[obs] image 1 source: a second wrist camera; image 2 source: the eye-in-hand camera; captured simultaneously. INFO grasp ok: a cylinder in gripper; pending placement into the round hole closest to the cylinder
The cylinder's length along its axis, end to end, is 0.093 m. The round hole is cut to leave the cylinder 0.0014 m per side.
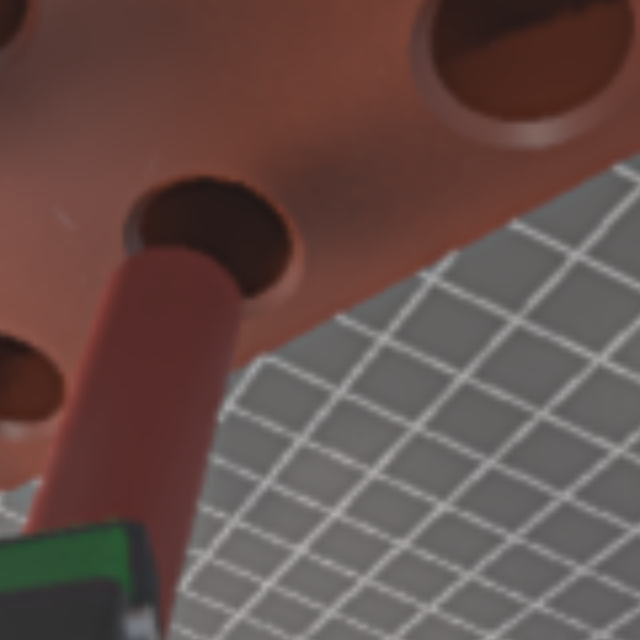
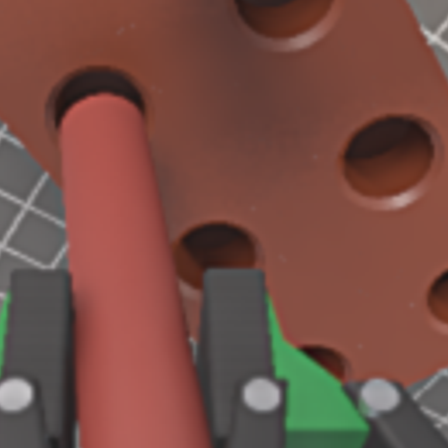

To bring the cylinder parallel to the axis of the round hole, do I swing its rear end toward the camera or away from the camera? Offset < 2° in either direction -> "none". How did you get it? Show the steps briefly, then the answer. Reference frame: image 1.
If it were straight, the cylinder would be seen about 45° from end-on
It's seen about 38° from end-on
Its rear end leans 45 - 38 = 7° toward the camera, so its tip points away from the camera
So: away
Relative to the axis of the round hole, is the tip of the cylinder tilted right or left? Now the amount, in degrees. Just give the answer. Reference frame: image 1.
left, 2°
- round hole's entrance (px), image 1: (212, 251)
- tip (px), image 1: (173, 307)
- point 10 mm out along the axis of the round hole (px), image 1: (194, 303)
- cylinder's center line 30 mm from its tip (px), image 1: (126, 468)
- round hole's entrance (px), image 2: (99, 118)
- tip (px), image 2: (103, 134)
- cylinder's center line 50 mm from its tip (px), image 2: (124, 291)
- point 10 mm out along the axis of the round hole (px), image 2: (98, 139)
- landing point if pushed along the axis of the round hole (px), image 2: (105, 110)
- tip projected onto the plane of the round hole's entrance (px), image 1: (195, 244)
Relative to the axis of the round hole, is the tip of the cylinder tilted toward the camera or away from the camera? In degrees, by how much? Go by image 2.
toward, 4°
